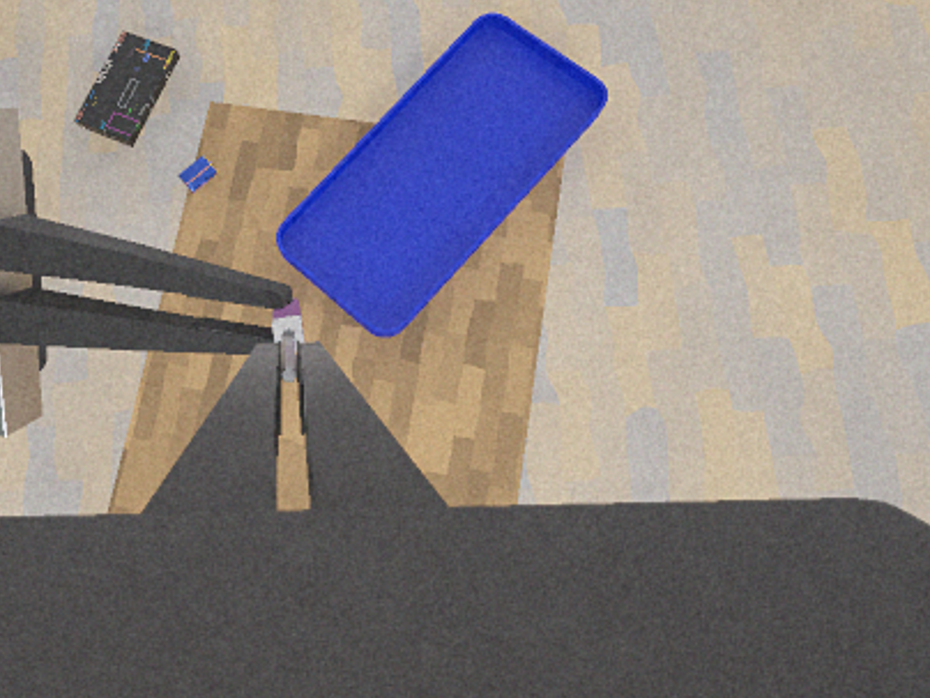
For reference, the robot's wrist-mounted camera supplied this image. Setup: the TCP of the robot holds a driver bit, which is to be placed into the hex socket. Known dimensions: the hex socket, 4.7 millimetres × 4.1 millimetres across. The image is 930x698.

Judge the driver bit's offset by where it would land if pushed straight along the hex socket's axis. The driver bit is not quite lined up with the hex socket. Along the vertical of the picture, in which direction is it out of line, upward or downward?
Upward
